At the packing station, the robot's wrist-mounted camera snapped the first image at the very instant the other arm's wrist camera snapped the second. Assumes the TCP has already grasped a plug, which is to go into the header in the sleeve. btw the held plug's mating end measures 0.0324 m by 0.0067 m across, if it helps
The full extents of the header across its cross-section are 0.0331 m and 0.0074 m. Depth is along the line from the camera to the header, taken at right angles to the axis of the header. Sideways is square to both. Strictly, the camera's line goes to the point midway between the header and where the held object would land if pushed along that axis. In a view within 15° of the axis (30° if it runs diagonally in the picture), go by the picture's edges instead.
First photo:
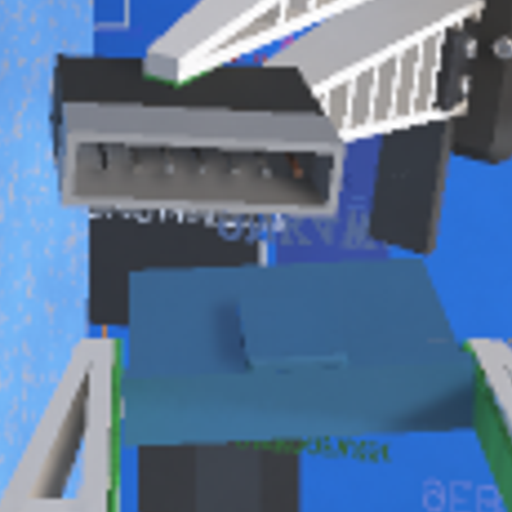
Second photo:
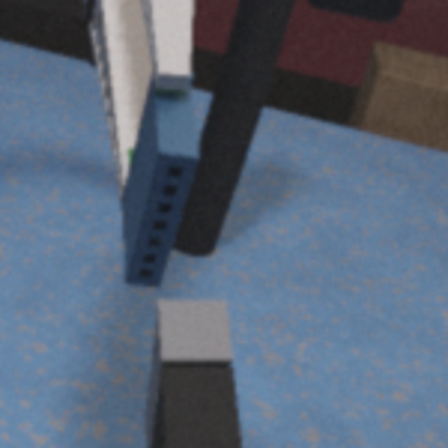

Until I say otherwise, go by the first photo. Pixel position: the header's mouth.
[204, 174]
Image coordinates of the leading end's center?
[276, 291]
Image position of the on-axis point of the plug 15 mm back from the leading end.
[290, 361]
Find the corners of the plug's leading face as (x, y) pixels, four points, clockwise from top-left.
[130, 269], [421, 256], [421, 311], [132, 325]
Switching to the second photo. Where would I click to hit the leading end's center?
[159, 225]
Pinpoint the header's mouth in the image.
[182, 363]
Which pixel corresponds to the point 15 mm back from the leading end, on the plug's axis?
[155, 168]
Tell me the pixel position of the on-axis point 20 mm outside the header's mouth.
[175, 263]
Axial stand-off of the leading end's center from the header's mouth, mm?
25 mm
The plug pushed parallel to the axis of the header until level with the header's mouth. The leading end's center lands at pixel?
[166, 347]
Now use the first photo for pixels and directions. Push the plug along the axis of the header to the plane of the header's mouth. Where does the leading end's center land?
[238, 197]
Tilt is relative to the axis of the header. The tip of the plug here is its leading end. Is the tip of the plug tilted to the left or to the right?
The tip is tilted to the right.
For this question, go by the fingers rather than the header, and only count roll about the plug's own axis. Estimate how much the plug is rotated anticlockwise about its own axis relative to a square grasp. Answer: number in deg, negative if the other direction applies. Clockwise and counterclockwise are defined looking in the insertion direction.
3.1
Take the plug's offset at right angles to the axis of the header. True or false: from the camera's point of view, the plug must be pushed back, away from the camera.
False
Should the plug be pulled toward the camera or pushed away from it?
pulled
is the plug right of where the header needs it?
yes
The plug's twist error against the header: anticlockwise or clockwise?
The twist error is anticlockwise.
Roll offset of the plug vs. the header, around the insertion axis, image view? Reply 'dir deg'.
ccw 8.0
